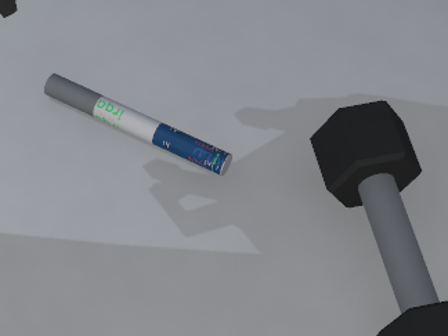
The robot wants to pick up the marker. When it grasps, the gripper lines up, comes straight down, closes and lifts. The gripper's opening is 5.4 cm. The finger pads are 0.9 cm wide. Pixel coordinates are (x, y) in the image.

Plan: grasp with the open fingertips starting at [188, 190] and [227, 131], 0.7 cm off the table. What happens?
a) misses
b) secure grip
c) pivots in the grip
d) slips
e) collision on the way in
b
